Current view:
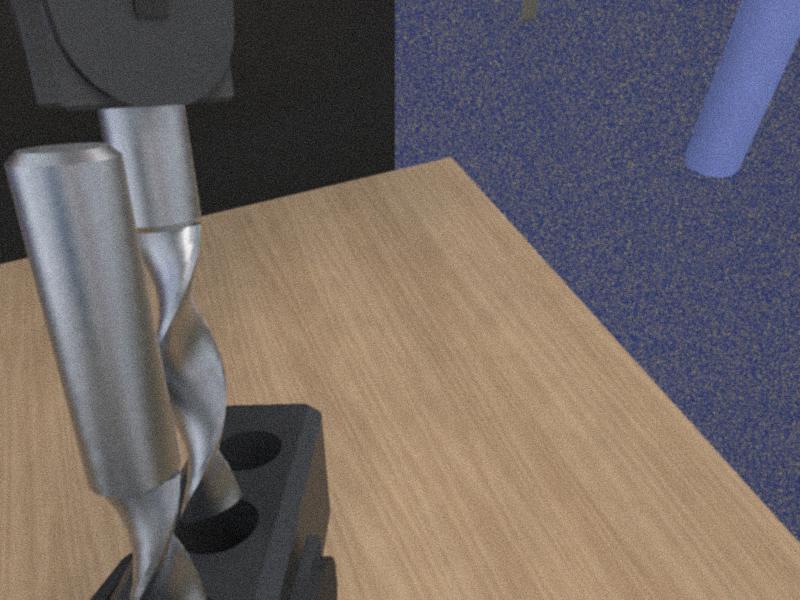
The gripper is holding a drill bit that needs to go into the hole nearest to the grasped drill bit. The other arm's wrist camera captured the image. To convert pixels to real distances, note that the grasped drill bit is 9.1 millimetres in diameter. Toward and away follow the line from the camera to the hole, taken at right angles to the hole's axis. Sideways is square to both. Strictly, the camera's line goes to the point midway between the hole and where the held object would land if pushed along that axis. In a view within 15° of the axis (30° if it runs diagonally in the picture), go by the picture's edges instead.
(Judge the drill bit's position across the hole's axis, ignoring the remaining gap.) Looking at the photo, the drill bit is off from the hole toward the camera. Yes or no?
Yes
